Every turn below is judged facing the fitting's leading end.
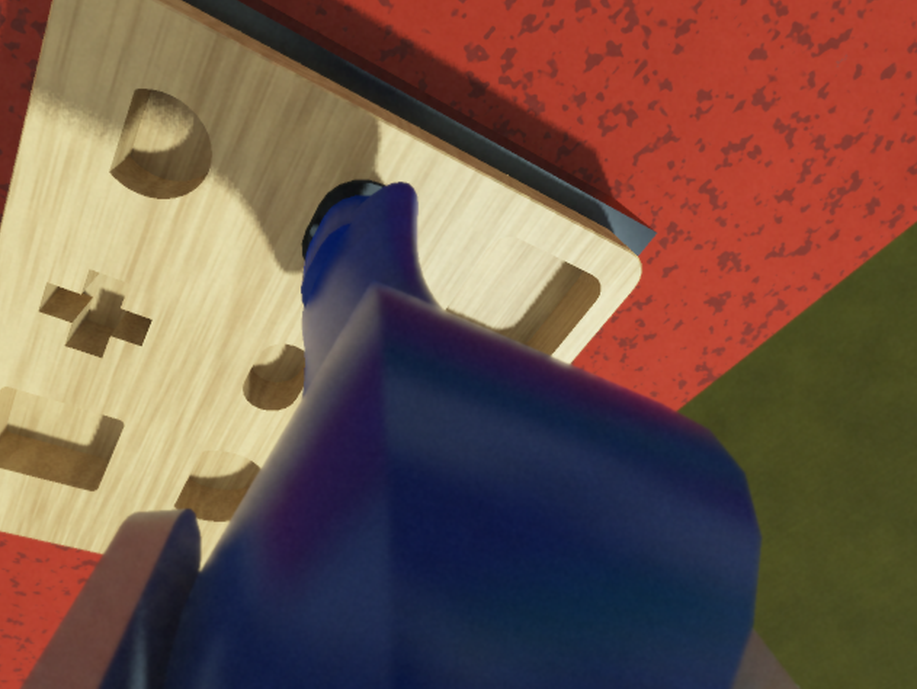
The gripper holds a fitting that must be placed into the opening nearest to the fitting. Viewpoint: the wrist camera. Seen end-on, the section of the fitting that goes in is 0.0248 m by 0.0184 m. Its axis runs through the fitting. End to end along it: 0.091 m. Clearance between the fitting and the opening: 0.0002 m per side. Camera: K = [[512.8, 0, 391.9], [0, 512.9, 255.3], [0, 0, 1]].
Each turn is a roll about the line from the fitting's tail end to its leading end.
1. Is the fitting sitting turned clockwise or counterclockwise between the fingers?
Counterclockwise
